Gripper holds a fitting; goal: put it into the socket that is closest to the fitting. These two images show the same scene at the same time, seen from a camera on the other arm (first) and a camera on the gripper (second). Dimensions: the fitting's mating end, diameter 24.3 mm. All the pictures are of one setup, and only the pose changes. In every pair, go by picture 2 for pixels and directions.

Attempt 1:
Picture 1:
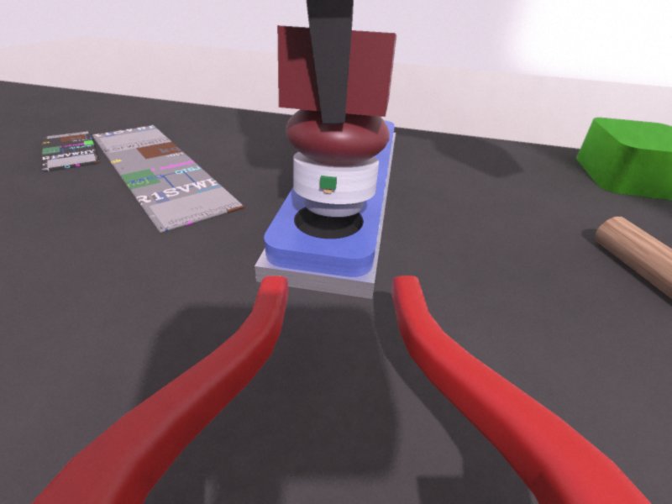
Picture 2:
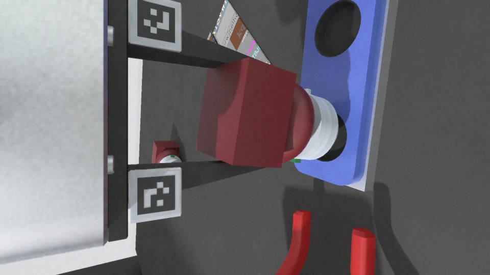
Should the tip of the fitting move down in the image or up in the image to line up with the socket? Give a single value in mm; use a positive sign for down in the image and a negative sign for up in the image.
3.1
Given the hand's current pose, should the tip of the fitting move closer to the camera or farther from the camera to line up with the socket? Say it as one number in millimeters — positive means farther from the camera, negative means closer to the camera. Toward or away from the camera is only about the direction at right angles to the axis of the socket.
1.5

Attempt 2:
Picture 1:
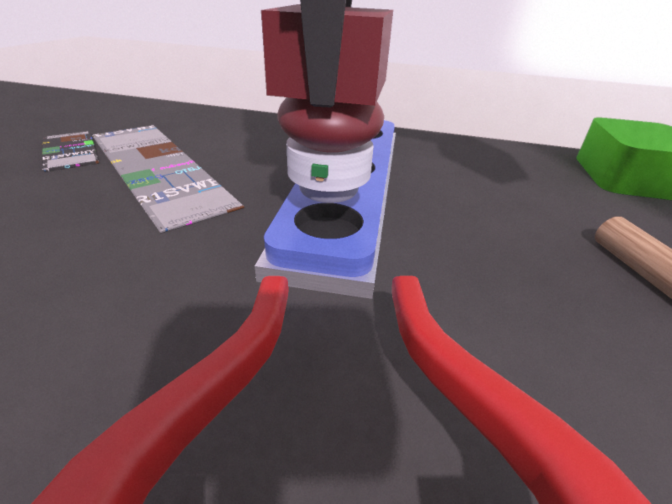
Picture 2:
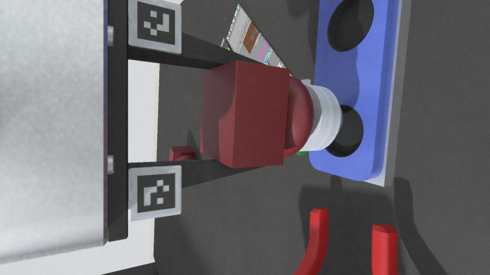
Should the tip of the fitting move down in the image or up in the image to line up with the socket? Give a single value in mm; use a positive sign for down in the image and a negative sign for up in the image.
6.1
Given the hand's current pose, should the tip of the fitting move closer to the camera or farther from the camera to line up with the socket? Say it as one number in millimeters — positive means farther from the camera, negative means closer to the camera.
-1.3
